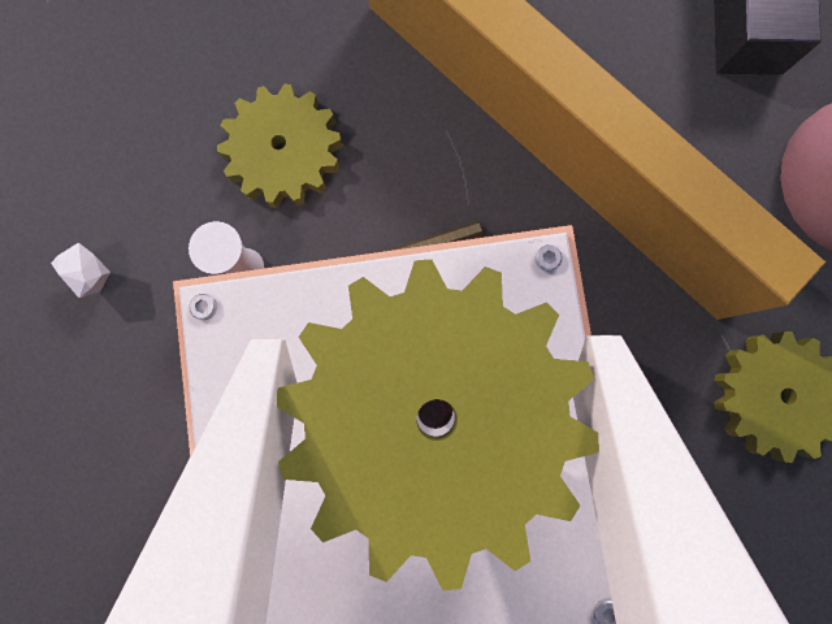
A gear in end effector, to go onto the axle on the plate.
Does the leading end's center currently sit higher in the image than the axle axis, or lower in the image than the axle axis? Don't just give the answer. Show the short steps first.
Leading end at x=435, y=416, axle at x=435, y=411
Gap along the axis ≈ 0.3 mm
Pushed straight on, it lands at x=435, y=416
Its miss has a component of 5.6 px toward the bottom of the picture
Scale that way ≈ 6.25 px/mm
Offset = 5.6 / 6.25 = 0.9 mm
So: Lower
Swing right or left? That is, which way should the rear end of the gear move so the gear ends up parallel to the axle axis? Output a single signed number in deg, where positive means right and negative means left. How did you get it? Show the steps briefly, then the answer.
Leading end at x=435, y=416
10 mm back along its center line: x=437, y=420
If it were straight, that would be at x=437, y=420
The difference has a component of 0.4 px right
At about 6.87 px/mm, that's 0.4 / 6.87 = 0.1 mm
Its rear end leans asin(0.1 / 10) = 1° that way, so its leading end points left
So: -1
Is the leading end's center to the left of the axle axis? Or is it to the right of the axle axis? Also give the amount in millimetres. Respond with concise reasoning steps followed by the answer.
Leading end at x=435, y=416, axle at x=435, y=411
Gap along the axis ≈ 0.3 mm
Pushed straight on, it lands at x=435, y=416
Its miss has a component of 0.2 px right
Scale that way ≈ 6.18 px/mm
Offset = 0.2 / 6.18 = 0.0 mm
So: 0.0 mm
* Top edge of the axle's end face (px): x=435, y=400
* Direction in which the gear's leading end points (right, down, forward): [0.01, 0.11, 0.99]
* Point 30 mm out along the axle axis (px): x=440, y=423
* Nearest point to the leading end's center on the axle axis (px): x=435, y=411
